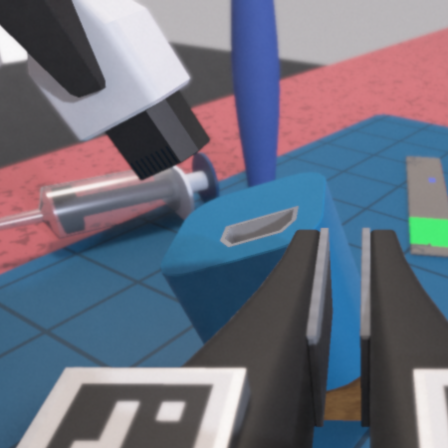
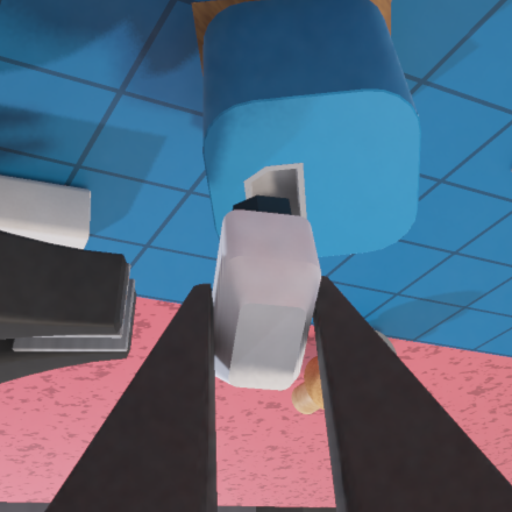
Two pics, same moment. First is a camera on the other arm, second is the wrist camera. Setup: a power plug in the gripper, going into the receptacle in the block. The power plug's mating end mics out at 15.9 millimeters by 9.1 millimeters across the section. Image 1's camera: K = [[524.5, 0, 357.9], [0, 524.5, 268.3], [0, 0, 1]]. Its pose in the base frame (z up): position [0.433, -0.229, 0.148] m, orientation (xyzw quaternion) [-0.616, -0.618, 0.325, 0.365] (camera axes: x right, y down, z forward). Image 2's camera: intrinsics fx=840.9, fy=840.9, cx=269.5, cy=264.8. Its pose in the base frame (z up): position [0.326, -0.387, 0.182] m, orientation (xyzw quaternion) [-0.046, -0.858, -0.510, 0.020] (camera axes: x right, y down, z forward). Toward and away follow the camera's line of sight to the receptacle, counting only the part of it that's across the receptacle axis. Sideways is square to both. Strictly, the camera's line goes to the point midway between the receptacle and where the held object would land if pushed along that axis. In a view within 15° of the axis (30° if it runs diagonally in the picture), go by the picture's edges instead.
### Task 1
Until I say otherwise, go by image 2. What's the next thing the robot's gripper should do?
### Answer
Tilt the power plug's tail end 9 degrees away from the camera, pivoting on its tip. Twist it 14 degrees counterclockwise, as seen from its tail end. Shift the power plug 4 mm right and 10 mm away from the camera. Then guide it straight in.
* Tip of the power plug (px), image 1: (172, 162)
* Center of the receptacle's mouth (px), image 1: (258, 227)
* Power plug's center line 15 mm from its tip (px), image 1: (124, 94)
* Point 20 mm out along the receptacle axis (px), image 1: (222, 145)
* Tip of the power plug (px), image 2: (254, 235)
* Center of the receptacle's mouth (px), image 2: (276, 203)
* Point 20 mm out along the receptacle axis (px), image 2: (283, 271)
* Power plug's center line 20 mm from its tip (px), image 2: (261, 302)
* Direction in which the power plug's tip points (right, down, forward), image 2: [-0.07, -0.54, 0.84]
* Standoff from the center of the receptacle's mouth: 21 mm
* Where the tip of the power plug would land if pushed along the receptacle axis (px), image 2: (250, 165)
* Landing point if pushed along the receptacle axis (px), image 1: (215, 247)
